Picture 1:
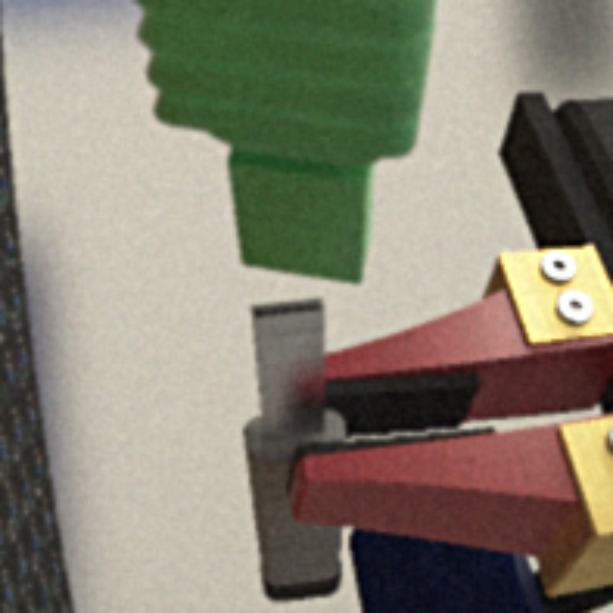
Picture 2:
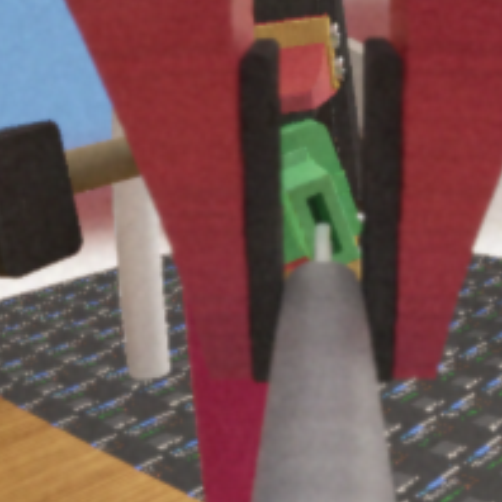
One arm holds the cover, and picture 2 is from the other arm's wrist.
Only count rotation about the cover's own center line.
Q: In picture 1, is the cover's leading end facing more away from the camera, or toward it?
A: away
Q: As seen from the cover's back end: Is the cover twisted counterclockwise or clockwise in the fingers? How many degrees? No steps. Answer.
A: 12.6° clockwise
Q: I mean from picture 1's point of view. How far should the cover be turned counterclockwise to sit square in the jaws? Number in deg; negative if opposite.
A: 12.6
